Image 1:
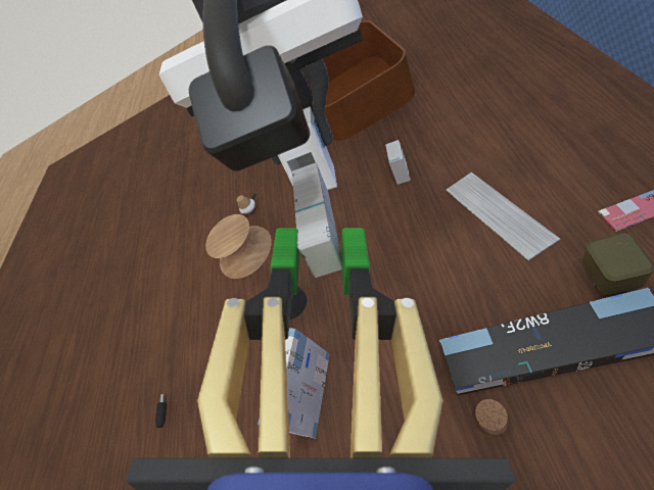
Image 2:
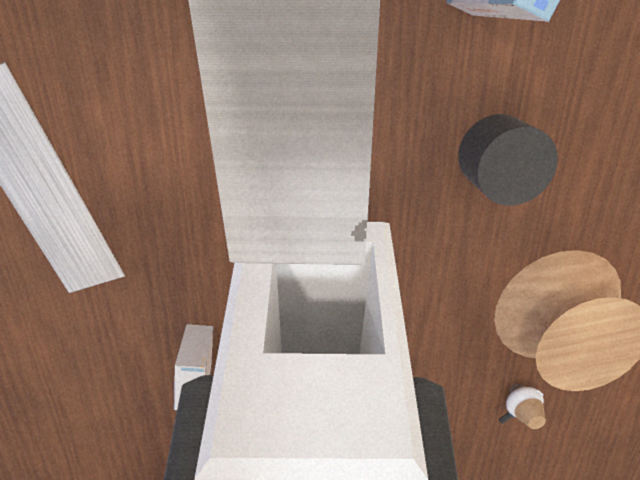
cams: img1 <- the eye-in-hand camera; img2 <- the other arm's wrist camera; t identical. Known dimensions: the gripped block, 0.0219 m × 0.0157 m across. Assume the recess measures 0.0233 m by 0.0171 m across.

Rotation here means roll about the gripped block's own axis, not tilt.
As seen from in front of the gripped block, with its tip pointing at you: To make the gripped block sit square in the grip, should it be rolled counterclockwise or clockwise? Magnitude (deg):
19 deg counterclockwise
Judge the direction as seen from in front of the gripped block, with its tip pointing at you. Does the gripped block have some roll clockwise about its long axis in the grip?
Yes
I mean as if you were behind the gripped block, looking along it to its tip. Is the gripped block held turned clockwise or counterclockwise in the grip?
Counterclockwise
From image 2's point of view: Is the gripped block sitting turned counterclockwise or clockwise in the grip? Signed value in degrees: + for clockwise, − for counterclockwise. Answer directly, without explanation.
-19
